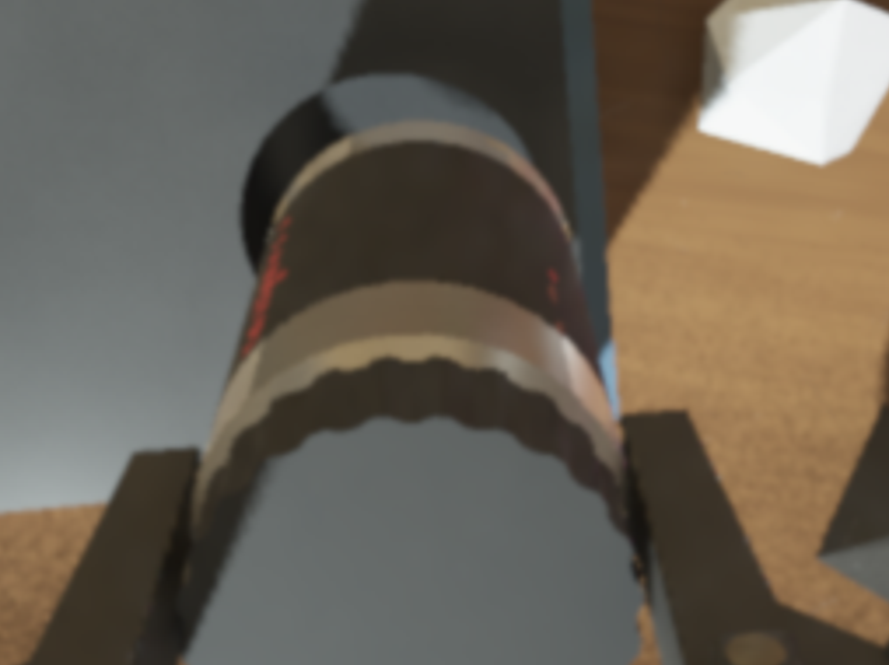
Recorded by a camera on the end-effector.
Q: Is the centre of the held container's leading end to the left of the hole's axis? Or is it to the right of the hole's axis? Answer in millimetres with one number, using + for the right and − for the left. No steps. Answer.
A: 4.6
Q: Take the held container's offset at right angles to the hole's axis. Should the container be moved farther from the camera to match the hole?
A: No
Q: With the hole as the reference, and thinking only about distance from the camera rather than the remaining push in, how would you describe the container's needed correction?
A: Closer to the camera
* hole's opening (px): (392, 220)
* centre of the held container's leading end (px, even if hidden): (420, 260)
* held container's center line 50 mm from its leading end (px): (416, 426)
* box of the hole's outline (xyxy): [239, 74, 543, 357]
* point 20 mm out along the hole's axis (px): (388, 271)
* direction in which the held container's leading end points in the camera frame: [-0.04, -0.30, 0.95]
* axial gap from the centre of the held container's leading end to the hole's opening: 9.3 mm
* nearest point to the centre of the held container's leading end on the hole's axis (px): (390, 242)
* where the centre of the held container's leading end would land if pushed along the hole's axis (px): (420, 237)
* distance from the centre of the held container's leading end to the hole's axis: 5.3 mm
